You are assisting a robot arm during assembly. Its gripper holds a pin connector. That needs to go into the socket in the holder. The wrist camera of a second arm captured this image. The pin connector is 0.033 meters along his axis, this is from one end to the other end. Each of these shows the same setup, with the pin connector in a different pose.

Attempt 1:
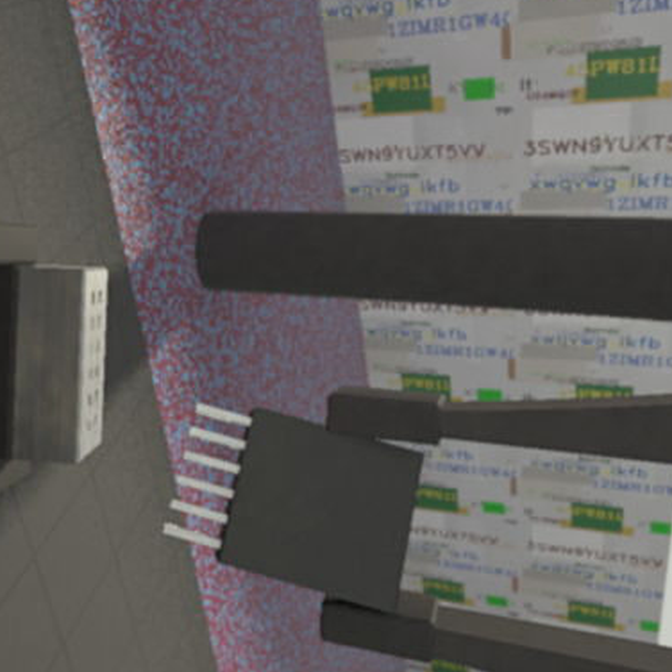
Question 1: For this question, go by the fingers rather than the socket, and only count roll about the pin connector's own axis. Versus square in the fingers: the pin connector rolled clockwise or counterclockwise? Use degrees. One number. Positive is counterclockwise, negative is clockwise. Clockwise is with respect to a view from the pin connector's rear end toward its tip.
-16
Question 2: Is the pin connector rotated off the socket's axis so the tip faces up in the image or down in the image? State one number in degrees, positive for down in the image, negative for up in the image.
-12
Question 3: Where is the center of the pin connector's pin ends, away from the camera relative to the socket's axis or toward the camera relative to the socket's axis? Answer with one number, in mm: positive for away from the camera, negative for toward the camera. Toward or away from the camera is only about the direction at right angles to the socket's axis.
10.9

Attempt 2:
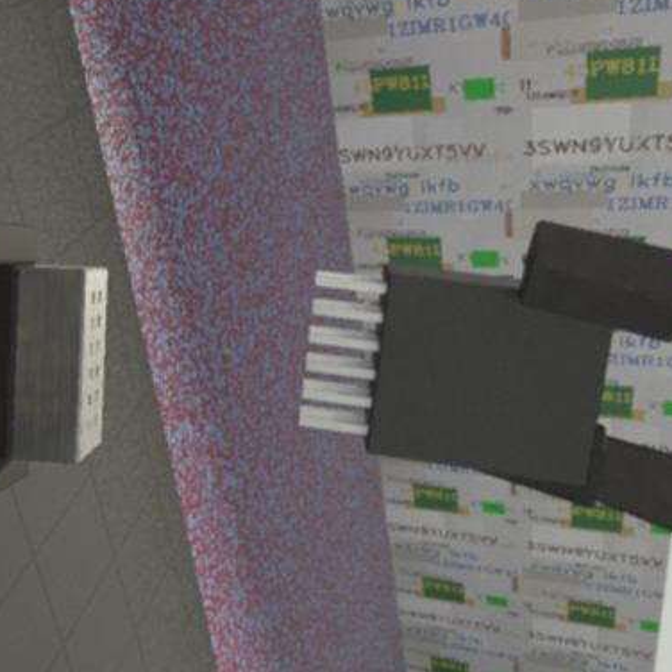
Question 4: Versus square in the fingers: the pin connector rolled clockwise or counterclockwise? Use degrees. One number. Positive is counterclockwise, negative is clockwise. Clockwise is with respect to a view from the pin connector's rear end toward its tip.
-28
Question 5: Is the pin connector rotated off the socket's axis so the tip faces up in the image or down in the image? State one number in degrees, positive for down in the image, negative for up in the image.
-5
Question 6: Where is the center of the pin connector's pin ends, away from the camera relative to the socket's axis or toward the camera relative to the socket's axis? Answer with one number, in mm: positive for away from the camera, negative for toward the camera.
-8.6

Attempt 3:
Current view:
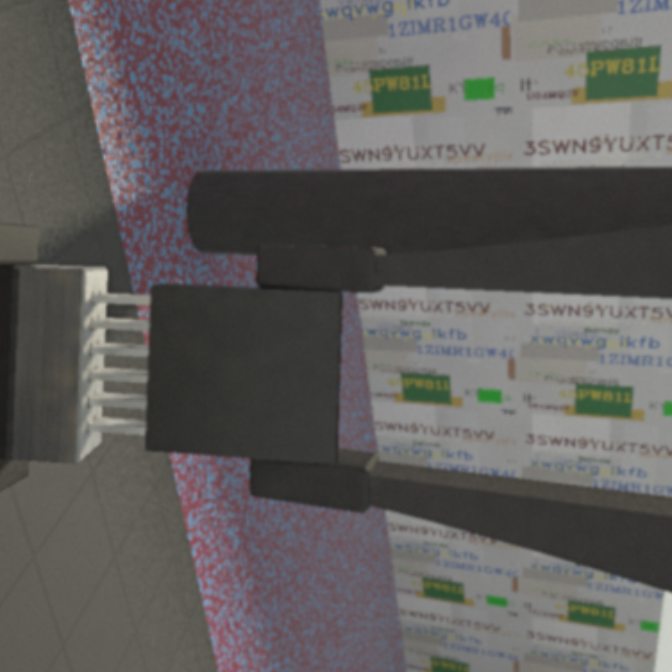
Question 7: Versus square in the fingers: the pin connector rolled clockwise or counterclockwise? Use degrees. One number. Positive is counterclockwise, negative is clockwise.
0
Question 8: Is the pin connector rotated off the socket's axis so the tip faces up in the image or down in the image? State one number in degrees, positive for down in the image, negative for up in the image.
0
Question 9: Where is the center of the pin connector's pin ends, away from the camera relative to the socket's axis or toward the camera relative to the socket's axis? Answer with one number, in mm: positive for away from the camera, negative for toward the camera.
0.0

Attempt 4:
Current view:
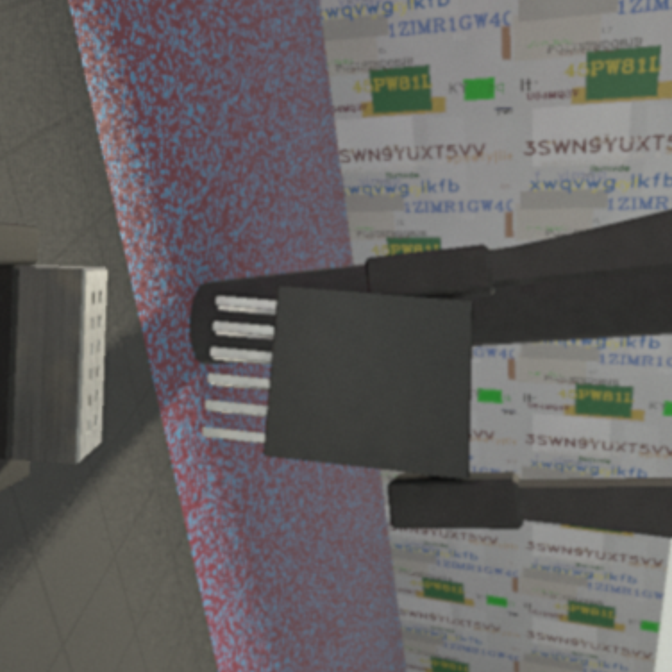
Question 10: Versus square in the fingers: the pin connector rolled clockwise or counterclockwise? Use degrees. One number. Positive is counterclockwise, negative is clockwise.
-5
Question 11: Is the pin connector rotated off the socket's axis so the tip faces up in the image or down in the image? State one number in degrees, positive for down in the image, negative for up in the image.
-2
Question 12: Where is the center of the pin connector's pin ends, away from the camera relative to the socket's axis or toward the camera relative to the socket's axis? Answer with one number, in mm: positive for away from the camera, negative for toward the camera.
0.1
